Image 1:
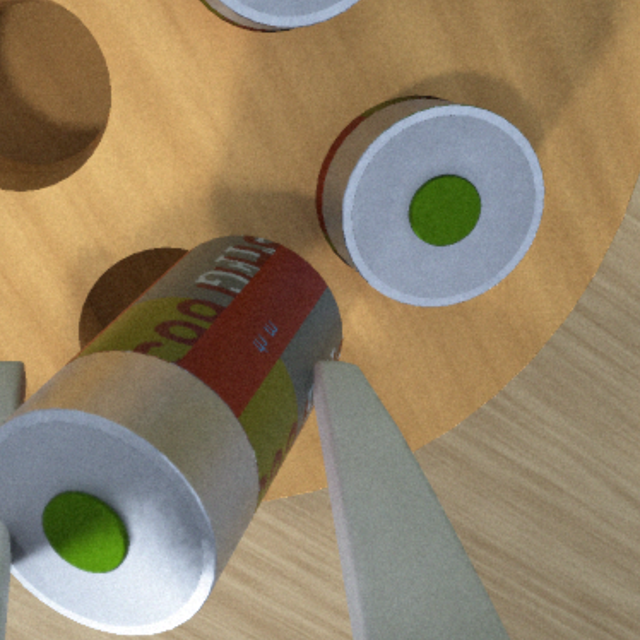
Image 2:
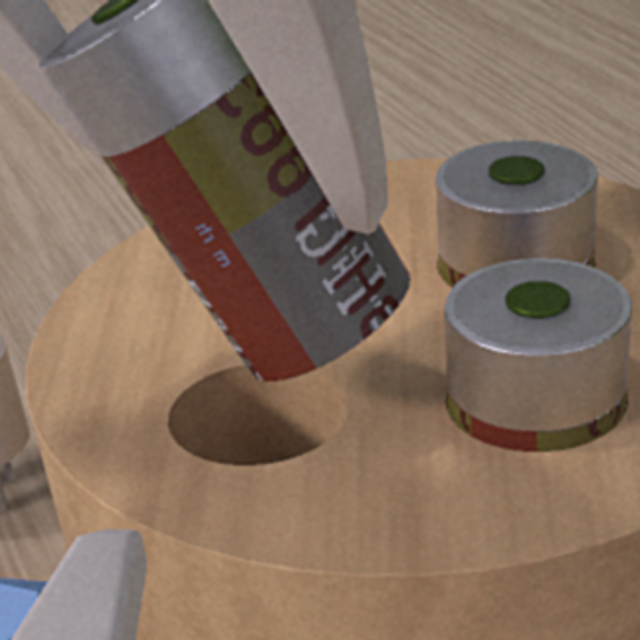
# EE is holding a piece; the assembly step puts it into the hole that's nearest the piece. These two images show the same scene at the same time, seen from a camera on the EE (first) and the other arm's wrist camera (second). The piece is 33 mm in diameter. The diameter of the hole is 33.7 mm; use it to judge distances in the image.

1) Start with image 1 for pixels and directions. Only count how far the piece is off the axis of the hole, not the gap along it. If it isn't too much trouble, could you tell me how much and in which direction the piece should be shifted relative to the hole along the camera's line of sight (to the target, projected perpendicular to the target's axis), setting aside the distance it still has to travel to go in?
2.7 mm away from the camera
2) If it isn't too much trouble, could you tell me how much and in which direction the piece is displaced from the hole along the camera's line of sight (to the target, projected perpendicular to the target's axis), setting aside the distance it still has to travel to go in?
2.7 mm toward the camera
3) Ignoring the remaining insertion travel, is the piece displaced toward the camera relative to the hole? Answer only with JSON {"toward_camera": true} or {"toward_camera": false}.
{"toward_camera": true}
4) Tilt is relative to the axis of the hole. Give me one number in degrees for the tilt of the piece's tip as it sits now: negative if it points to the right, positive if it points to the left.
-27°
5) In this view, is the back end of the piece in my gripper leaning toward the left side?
Yes
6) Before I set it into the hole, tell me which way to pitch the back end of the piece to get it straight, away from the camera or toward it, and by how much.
Toward the camera by 2°
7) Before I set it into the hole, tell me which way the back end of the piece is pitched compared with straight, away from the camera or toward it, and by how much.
Away from the camera by 2°
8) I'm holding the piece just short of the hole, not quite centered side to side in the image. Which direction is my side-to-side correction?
Leftward.
